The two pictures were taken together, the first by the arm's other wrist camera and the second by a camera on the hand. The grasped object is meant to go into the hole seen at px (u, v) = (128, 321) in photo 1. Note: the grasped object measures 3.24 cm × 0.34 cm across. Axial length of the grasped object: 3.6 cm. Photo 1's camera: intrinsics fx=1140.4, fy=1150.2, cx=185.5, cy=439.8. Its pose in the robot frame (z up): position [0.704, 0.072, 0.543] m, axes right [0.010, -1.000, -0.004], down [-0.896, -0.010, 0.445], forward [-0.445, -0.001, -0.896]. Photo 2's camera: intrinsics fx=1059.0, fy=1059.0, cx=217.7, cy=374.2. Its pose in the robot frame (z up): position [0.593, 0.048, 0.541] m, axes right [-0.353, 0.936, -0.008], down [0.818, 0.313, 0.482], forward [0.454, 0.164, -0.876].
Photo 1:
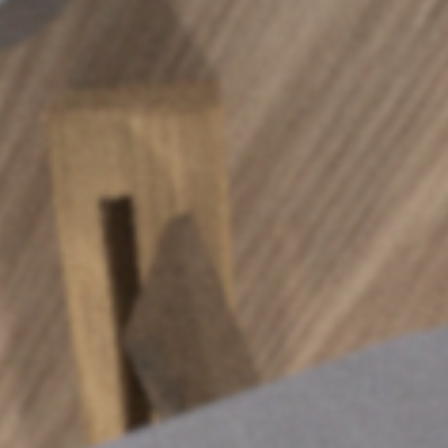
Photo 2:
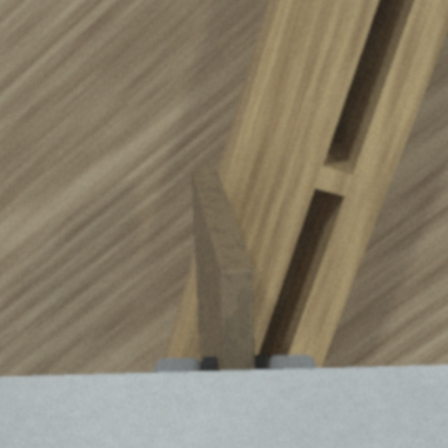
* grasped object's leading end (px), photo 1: [226, 328]
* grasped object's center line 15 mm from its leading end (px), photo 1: [217, 380]
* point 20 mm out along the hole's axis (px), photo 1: [120, 382]
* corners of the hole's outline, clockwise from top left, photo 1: [98, 197], [132, 195], [155, 433], [124, 435]
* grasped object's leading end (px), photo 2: [208, 280]
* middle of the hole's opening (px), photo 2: [293, 298]
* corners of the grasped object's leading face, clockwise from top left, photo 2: [191, 169], [216, 167], [223, 381], [200, 383]
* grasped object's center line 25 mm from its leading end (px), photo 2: [228, 361]
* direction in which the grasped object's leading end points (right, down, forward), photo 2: [-0.11, -0.46, 0.88]
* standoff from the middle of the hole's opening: 3.4 mm
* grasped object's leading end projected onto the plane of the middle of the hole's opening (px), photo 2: [208, 271]
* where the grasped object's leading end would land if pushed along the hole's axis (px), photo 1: [225, 319]
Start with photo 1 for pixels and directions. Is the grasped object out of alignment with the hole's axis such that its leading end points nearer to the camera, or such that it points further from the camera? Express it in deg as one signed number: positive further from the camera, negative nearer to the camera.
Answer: -3
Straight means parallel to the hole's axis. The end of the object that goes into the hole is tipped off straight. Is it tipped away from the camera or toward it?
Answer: toward
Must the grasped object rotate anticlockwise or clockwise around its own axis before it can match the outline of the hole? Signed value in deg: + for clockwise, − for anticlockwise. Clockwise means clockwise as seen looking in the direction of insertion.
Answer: +18
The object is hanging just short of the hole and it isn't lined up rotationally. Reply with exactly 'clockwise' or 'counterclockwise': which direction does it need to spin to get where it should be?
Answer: clockwise
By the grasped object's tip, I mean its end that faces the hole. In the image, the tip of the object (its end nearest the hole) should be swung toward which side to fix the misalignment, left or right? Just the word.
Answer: left
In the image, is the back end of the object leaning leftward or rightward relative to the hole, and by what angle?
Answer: Leftward, 6°
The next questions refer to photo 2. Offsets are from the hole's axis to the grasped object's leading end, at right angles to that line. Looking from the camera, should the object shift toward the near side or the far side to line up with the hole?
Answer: Far side
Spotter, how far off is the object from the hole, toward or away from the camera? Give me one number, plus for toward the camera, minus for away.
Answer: +4.9 mm
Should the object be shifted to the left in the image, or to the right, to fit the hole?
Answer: It should be shifted to the right.
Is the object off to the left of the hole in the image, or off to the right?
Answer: It's off to the left.
